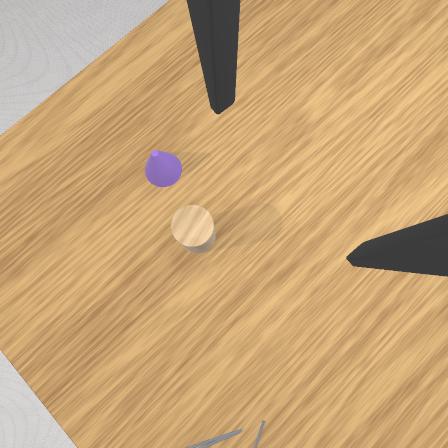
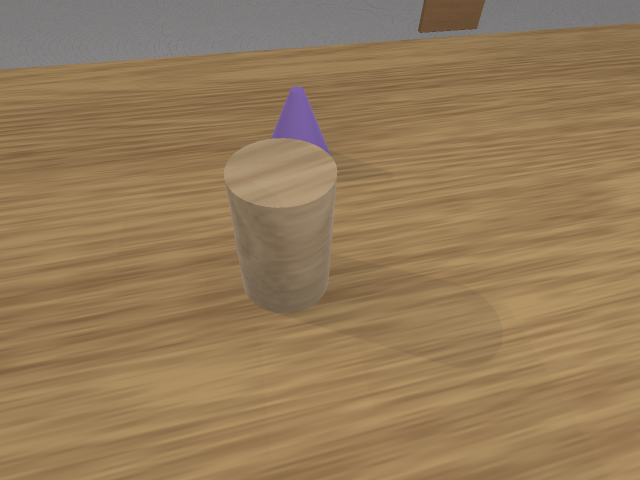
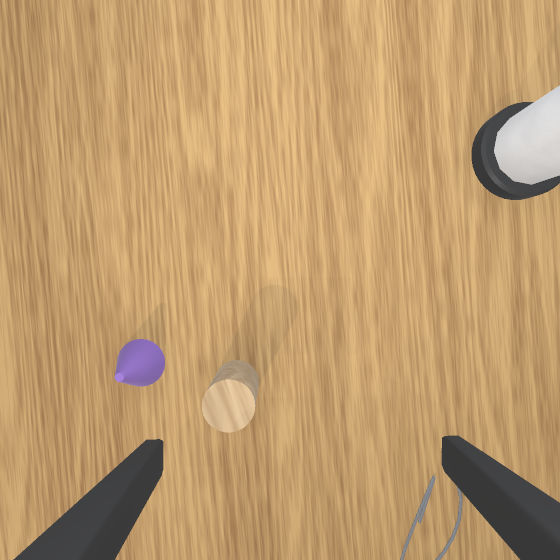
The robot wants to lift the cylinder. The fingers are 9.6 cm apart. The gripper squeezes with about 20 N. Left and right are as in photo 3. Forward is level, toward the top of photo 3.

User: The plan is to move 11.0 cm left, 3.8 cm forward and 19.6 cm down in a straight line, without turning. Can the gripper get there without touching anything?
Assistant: Yes.
